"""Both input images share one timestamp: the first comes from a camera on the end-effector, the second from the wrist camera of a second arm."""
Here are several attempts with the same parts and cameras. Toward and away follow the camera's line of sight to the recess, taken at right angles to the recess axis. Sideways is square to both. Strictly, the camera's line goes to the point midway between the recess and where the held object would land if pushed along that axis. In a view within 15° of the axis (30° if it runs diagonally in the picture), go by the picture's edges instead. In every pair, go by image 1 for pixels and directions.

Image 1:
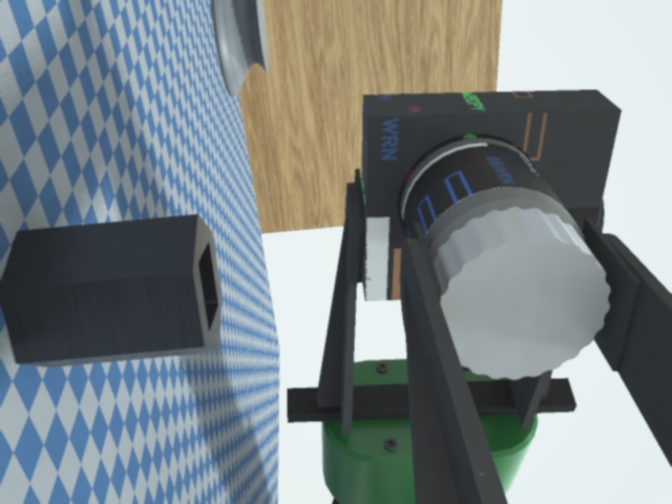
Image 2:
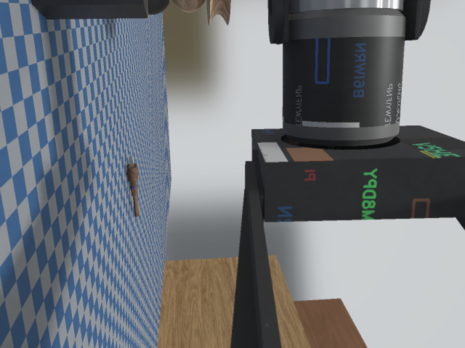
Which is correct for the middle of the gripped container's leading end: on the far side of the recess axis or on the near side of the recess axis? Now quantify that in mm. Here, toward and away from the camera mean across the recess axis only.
near side, 0.2 mm
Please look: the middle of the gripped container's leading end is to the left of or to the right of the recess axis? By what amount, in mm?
right, 0.2 mm
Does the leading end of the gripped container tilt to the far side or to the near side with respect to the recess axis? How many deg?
far side, 1°
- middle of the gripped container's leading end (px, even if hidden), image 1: (469, 200)
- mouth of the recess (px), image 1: (468, 201)

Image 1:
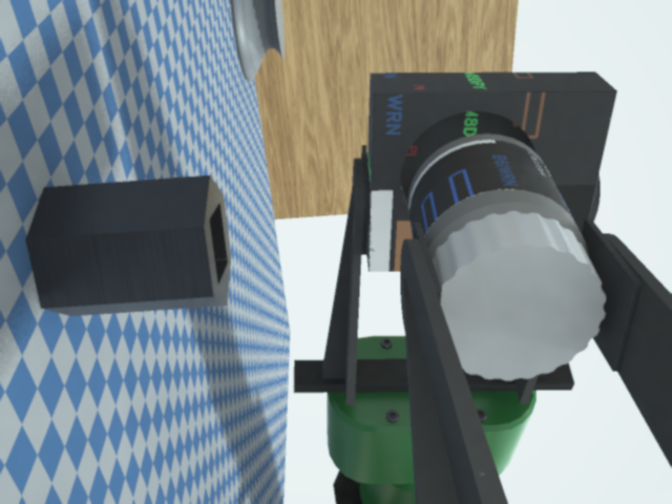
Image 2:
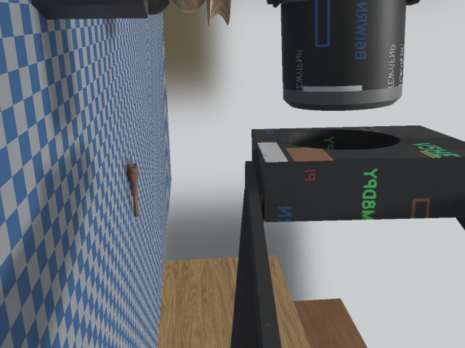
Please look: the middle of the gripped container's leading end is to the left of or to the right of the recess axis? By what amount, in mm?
right, 0.2 mm
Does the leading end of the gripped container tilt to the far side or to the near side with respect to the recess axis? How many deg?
near side, 1°
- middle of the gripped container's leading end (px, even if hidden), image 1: (477, 195)
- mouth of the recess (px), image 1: (468, 176)

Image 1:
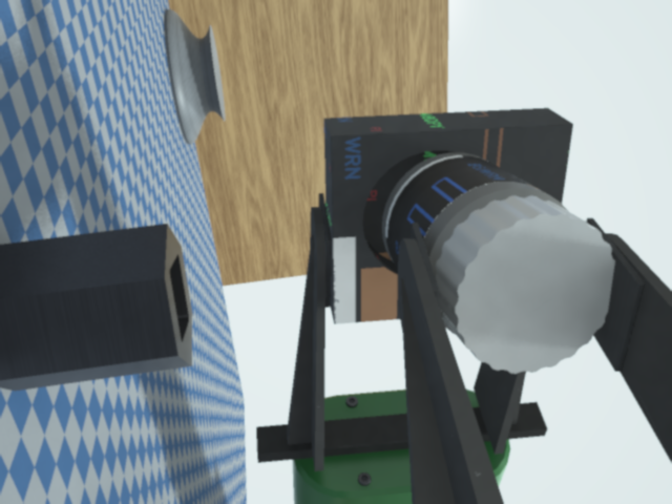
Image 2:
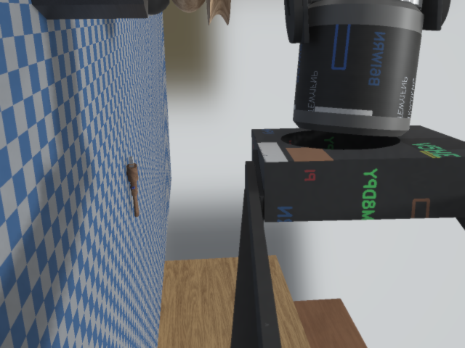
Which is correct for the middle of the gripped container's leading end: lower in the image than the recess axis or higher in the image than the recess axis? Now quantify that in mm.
higher, 0.7 mm
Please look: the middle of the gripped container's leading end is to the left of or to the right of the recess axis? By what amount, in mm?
right, 3.1 mm
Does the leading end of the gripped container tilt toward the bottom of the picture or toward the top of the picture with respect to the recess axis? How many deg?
down, 5°
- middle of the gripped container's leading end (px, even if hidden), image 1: (446, 218)
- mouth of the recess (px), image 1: (432, 218)

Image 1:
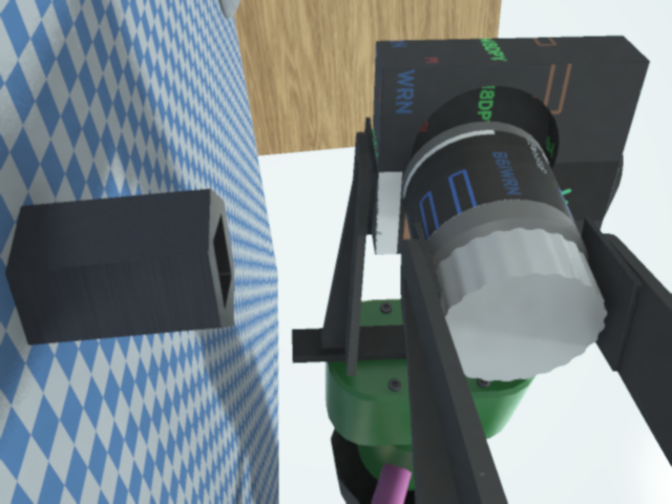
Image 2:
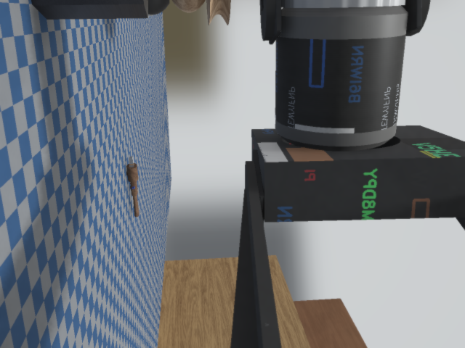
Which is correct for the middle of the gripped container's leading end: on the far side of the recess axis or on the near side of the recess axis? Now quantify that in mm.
far side, 3.2 mm
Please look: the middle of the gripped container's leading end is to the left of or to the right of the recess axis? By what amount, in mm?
left, 4.8 mm
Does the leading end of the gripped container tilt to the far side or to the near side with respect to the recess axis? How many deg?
near side, 6°
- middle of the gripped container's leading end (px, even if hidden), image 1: (472, 177)
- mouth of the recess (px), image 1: (484, 155)
